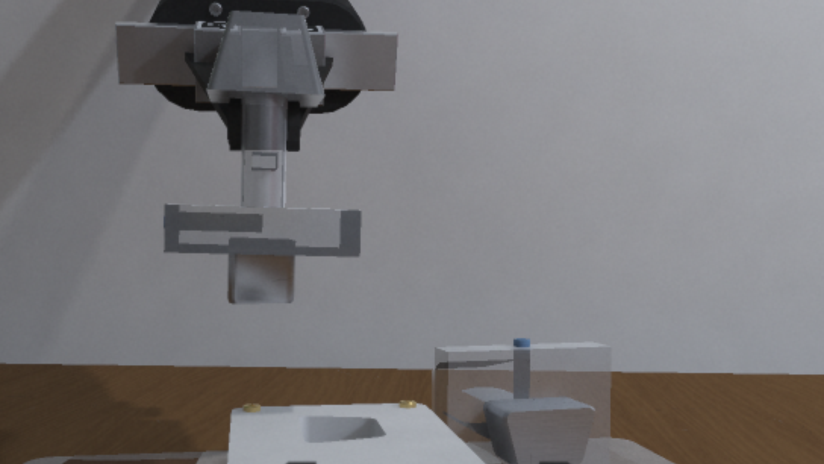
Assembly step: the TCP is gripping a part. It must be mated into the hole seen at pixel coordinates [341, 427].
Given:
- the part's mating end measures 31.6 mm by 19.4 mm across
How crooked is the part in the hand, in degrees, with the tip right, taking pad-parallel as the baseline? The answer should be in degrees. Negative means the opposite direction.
-1
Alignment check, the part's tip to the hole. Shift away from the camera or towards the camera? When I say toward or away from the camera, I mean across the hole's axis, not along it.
Towards
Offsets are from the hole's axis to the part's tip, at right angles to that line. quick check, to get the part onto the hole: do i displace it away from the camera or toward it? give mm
toward the camera, 54.3 mm
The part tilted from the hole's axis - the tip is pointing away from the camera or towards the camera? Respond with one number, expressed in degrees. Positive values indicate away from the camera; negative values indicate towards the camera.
1
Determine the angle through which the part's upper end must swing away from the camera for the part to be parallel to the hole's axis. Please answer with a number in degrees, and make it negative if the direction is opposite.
1
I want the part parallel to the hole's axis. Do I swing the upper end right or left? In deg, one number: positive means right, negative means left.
-1
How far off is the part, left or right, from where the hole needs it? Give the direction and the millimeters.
22.0 mm left
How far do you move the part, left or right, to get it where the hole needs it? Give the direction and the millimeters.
22.0 mm right
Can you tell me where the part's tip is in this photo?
(260, 299)
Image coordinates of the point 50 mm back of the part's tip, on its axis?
(264, 132)
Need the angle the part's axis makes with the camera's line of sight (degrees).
84 deg
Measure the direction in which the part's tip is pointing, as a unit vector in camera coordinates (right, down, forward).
[-0.03, 1.00, 0.07]
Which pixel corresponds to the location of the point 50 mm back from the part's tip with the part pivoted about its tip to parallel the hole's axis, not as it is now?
(260, 133)
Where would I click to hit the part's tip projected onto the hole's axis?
(341, 314)
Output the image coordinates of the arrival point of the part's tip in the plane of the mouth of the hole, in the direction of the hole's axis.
(260, 392)
